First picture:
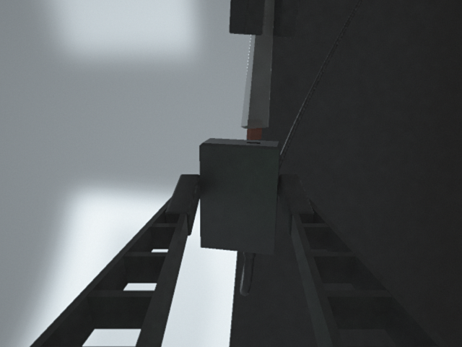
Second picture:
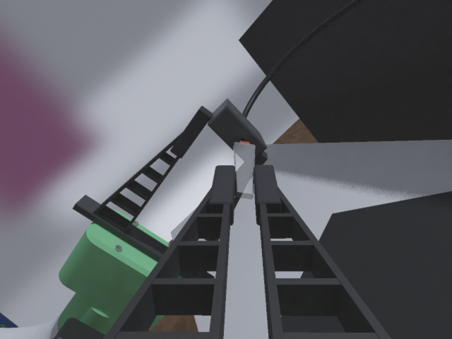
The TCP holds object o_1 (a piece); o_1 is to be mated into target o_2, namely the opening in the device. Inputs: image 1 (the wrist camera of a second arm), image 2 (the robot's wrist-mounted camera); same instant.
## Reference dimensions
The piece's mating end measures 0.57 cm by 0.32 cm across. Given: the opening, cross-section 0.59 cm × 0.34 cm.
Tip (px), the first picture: (253, 138)
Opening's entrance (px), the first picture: (253, 142)
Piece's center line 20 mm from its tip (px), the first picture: (257, 92)
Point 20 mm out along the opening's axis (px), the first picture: (255, 96)
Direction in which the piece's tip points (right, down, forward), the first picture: [-0.06, 0.92, 0.39]
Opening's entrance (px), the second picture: (244, 143)
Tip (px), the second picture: (244, 143)
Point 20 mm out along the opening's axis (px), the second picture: (245, 151)
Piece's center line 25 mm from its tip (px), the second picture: (244, 159)
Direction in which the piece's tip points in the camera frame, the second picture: [0.02, -0.42, 0.91]
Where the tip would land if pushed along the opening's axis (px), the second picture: (244, 143)
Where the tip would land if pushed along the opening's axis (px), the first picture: (253, 142)

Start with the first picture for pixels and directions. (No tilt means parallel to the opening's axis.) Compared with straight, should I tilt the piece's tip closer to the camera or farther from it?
Closer to the camera.

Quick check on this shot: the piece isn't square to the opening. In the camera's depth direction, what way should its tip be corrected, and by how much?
Toward the camera, 6.8°

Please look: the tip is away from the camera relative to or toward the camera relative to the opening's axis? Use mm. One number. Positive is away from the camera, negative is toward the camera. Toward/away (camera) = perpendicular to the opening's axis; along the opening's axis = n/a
+0.1

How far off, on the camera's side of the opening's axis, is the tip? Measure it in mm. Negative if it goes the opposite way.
-0.1

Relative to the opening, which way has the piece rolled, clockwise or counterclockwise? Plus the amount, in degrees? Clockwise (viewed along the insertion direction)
37.9° counterclockwise

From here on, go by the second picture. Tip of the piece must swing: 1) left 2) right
1

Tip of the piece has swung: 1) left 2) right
2
